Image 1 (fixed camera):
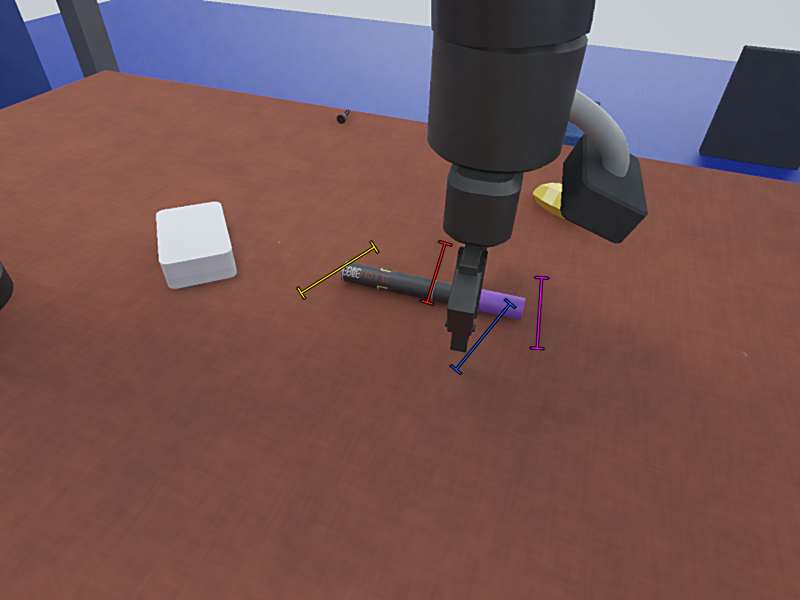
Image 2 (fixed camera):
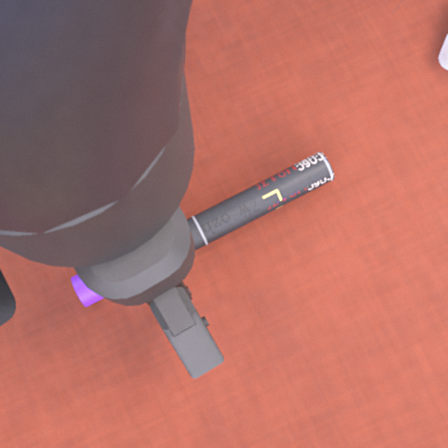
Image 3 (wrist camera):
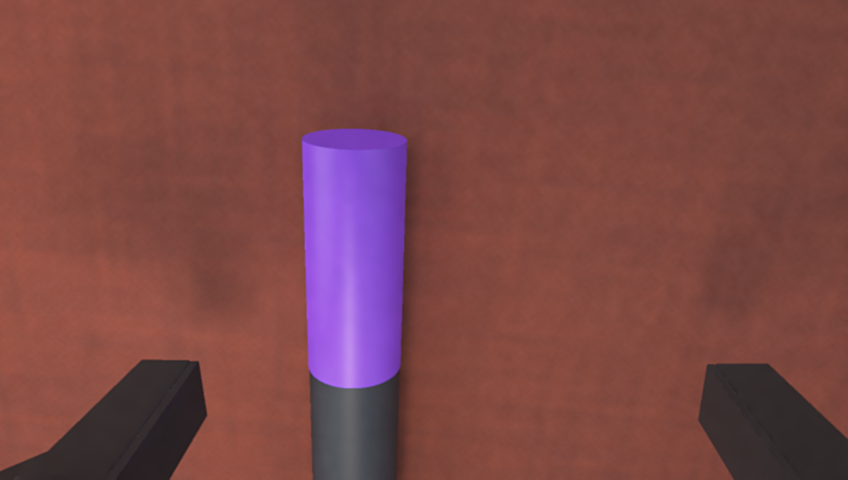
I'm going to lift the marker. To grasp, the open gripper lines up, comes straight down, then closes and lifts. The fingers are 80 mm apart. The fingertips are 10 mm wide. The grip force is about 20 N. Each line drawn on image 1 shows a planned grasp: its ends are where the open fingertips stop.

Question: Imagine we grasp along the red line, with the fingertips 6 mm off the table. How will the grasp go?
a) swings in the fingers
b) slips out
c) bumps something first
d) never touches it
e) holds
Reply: e
